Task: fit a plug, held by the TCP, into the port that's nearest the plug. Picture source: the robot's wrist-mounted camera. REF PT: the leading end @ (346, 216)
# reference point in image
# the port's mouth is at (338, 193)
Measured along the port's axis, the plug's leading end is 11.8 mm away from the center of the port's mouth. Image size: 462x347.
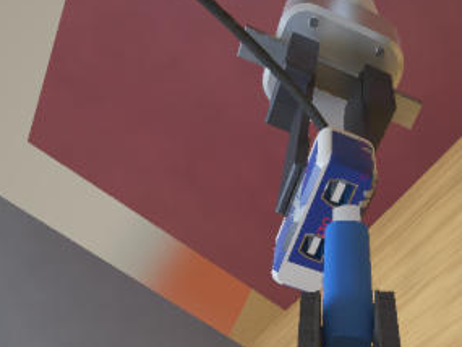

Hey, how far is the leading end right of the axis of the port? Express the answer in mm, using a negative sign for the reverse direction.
2.1

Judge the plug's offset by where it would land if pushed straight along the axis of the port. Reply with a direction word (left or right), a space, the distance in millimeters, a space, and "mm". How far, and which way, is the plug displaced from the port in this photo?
right 2.1 mm
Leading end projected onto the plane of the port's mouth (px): (345, 196)
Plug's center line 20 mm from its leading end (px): (346, 260)

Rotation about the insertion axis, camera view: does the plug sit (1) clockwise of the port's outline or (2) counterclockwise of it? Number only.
2

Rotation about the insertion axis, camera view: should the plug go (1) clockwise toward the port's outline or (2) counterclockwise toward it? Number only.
1

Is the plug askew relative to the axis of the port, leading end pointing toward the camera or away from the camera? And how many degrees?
4.1 deg toward

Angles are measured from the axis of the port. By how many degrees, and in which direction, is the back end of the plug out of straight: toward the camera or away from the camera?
4.1°, away from the camera

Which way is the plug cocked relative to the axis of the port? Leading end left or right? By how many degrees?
0.5 deg right
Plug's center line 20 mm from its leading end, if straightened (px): (347, 256)
